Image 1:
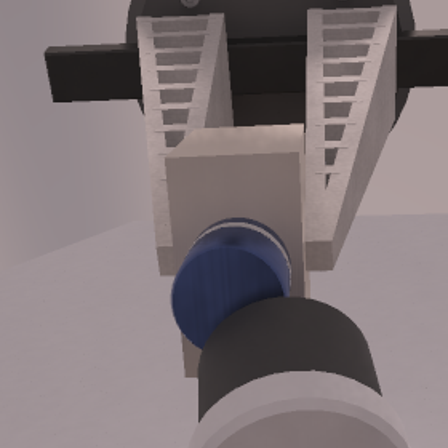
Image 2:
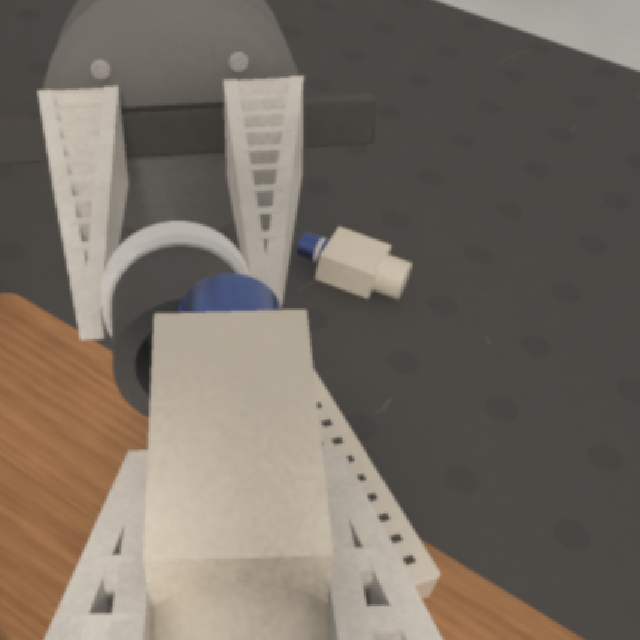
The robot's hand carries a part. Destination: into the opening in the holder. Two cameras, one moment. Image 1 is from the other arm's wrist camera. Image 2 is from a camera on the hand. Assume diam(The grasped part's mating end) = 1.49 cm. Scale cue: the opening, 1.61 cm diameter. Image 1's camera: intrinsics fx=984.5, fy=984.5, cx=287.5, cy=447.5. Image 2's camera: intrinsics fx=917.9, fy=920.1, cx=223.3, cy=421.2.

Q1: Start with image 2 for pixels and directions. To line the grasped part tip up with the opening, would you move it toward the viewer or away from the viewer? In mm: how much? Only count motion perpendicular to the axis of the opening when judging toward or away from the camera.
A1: Away, 9 mm

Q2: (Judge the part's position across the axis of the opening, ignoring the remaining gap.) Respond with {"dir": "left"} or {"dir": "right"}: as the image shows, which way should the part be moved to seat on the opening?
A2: {"dir": "left"}

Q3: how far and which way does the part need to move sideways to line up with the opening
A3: 8 mm left

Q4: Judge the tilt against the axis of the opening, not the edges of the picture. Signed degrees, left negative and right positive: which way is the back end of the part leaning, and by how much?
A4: -7.5°

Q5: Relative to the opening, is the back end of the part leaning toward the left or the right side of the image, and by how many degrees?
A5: Toward the left side, 7.5 degrees

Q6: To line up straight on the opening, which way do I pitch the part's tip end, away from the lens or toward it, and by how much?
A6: Away from the lens, 13.2°
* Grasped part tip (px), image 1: [228, 303]
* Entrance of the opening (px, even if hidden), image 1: [285, 373]
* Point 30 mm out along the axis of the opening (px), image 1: [270, 266]
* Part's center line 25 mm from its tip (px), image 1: [243, 257]
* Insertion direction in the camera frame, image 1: [0.08, 0.61, -0.79]
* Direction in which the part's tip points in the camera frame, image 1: [-0.03, 0.41, -0.91]
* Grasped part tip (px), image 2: [229, 310]
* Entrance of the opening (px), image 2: [187, 365]
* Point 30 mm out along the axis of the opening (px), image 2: [207, 492]
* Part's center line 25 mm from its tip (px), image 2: [233, 446]
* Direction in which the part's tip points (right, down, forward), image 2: [-0.02, -0.77, 0.64]
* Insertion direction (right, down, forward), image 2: [-0.11, -0.58, 0.80]
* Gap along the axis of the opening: 2 mm
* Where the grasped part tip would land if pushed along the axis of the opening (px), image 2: [228, 304]
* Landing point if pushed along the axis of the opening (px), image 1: [229, 311]

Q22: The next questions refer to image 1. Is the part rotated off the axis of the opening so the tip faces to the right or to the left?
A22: Left

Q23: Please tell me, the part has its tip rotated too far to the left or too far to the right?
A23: Too far to the left.
